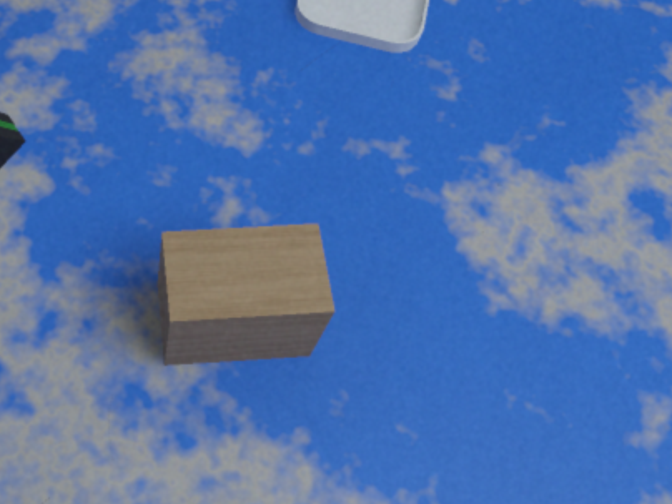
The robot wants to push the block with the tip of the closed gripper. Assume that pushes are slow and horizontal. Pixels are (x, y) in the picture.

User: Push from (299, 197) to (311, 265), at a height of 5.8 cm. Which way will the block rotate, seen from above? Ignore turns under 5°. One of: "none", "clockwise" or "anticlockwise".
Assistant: clockwise
